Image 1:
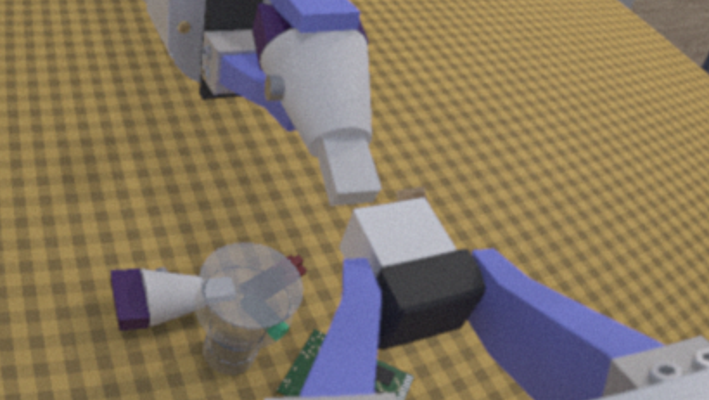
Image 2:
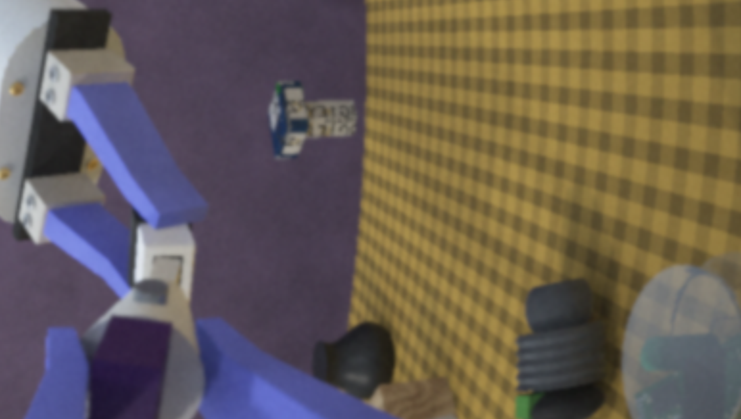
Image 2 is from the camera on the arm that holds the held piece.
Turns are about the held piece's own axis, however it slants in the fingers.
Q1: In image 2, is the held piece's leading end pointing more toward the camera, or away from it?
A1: away
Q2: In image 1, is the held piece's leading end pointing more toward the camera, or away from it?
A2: toward
